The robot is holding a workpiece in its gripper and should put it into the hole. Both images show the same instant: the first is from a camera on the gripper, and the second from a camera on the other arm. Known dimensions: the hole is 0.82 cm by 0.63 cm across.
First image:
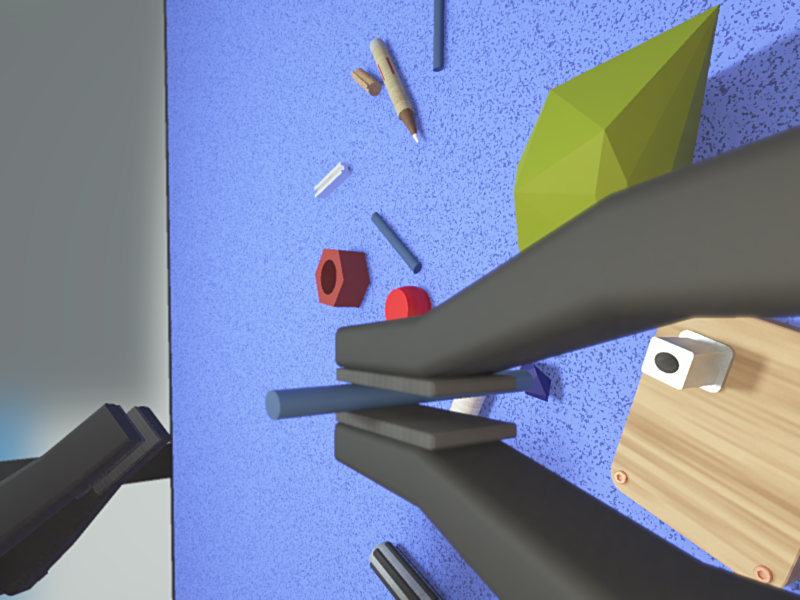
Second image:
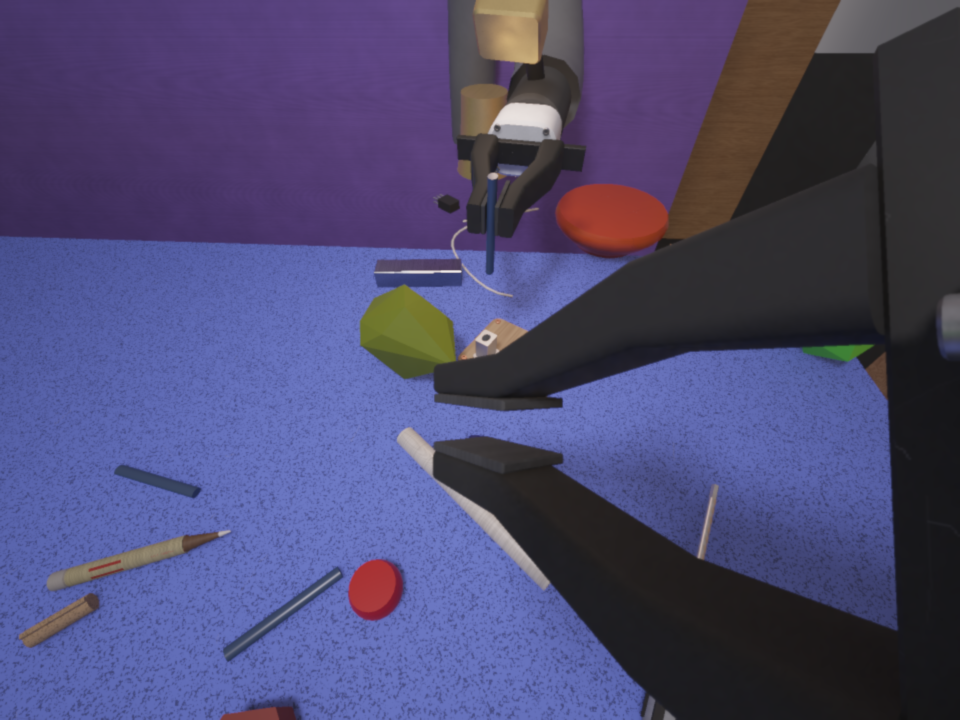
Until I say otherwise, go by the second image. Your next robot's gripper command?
Twist the workpiece 21 degrees clockwise, as seen from its back end. Move the workpiece 2.3 mm left. Then slide it straight in.
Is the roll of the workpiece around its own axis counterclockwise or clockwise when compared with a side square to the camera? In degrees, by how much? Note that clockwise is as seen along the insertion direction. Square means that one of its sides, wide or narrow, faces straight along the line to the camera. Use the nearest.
Can't tell exactly from this view: somewhere between 42 degrees clockwise and 8 degrees clockwise. A closer look or another angle would help.
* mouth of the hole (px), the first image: (666, 362)
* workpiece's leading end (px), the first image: (522, 380)
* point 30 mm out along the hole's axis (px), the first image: (603, 366)
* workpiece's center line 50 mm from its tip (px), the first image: (333, 399)
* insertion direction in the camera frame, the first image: [0.83, 0.03, 0.56]
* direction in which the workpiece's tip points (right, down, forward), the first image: [0.83, 0.01, 0.56]
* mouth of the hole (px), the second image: (486, 337)
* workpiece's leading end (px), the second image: (489, 271)
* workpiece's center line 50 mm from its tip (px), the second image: (492, 197)
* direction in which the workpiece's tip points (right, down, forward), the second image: [-0.01, 0.65, 0.76]
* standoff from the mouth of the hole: 61.9 mm
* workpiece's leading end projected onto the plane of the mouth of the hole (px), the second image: (489, 337)
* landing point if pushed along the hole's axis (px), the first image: (668, 370)
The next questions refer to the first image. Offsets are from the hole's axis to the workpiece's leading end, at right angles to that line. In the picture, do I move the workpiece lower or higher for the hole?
Move it higher in the picture.
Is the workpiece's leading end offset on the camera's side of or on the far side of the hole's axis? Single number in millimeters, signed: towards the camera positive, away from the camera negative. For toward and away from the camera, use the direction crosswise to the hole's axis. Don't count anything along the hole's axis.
0.4
